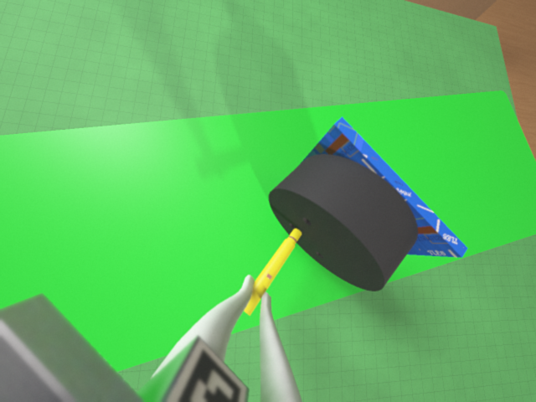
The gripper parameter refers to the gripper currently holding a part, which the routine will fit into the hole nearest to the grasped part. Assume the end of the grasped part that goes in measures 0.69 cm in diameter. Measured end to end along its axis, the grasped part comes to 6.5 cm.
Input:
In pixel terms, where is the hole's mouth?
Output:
[292, 226]

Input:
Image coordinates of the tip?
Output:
[297, 231]

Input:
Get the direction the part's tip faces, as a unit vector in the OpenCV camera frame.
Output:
[0.58, -0.69, 0.44]

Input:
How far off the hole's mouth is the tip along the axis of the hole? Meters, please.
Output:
0.002 m

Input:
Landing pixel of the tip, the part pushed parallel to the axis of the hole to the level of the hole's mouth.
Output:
[299, 229]

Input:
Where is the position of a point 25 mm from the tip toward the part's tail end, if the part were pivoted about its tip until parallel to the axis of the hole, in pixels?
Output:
[274, 255]

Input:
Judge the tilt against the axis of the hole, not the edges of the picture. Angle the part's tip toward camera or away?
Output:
toward

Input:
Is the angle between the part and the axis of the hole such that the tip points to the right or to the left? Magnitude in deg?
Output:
8° left

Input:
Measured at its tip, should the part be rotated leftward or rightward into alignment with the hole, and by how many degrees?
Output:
Rightward, 8°

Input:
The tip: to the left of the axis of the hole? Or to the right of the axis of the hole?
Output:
Right

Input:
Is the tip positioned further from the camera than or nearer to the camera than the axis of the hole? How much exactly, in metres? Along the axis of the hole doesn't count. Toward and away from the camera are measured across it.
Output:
Unclear from this view: probably between 0.015 m nearer and 0.003 m nearer. A closer look or another angle would help.
